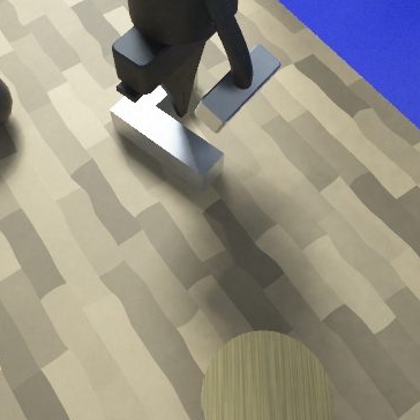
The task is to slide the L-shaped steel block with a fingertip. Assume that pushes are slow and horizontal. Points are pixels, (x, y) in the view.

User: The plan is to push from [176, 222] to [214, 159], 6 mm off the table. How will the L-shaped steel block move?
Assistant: It slides, and turns counterclockwise by about 25° (seen from above).
